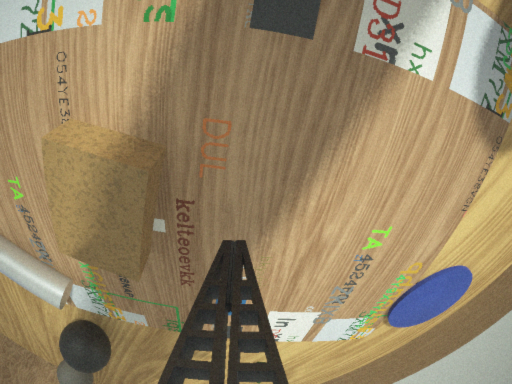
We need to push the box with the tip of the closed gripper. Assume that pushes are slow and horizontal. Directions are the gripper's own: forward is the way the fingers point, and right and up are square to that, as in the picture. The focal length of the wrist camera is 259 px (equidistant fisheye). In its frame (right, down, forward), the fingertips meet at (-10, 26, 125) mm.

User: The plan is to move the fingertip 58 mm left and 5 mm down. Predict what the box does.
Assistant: It slides, and turns clockwise by about 25° (seen from above).

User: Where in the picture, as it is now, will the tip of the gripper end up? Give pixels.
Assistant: (129, 248)

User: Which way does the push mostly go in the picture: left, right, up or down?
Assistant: left

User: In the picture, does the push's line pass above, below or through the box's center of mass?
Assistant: Below it
